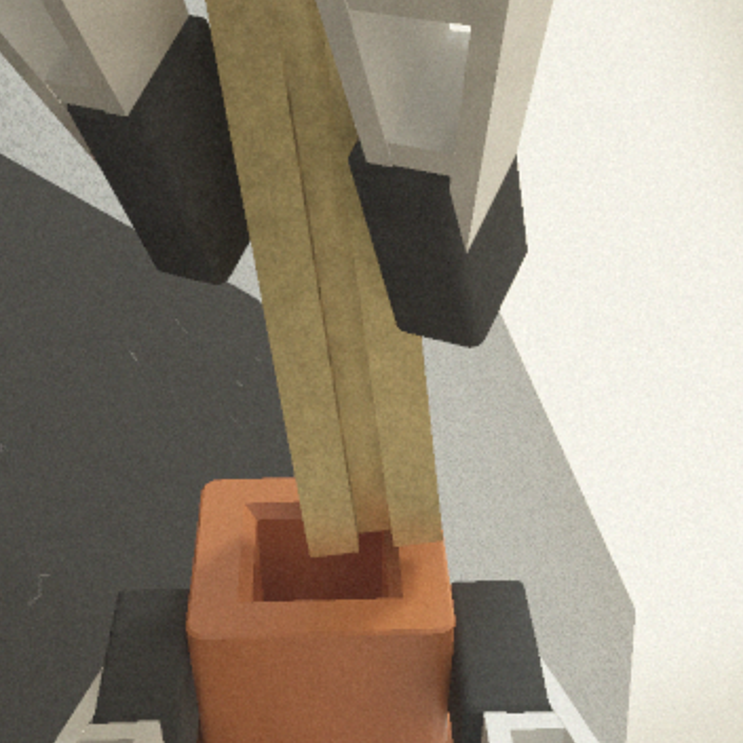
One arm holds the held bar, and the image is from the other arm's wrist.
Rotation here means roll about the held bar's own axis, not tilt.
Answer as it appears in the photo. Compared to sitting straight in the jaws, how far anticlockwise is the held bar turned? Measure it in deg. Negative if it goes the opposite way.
29

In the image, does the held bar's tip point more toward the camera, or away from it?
Away
